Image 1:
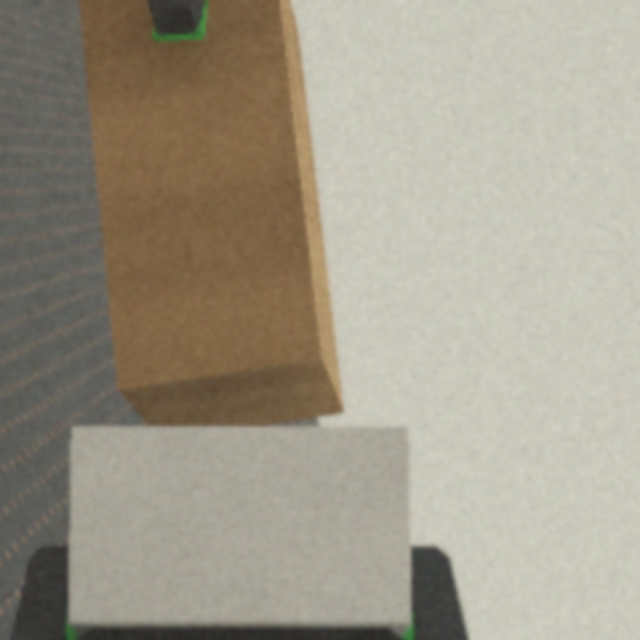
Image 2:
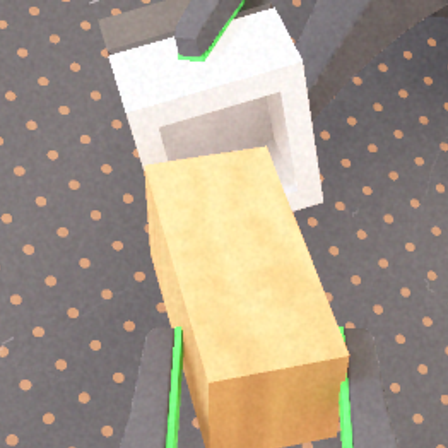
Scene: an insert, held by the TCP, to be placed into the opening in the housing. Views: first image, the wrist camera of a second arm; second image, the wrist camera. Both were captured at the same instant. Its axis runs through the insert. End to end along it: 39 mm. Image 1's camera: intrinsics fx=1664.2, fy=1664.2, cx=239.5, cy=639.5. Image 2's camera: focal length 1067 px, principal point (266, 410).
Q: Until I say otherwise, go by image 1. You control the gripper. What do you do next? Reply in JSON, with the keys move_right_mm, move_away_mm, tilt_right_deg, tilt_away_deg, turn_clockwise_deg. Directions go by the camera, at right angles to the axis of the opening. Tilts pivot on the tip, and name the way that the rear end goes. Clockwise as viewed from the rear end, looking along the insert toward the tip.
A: {"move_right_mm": 0.3, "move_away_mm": -5.7, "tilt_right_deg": 6, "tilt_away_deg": 0, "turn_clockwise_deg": -10}
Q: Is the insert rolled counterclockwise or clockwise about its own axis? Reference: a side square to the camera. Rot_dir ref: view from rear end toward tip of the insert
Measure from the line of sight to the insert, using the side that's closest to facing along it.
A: clockwise
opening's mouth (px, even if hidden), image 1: (239, 467)
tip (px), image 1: (236, 402)
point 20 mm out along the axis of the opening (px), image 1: (239, 245)
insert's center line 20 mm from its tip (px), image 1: (213, 193)
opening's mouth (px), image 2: (231, 160)
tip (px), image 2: (206, 202)
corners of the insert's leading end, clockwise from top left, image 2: (144, 165), (266, 146), (262, 234), (150, 253)
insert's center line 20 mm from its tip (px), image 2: (239, 301)
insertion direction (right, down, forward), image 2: [-0.25, -0.73, 0.64]
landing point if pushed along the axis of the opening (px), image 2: (195, 172)
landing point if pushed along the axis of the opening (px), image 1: (236, 483)
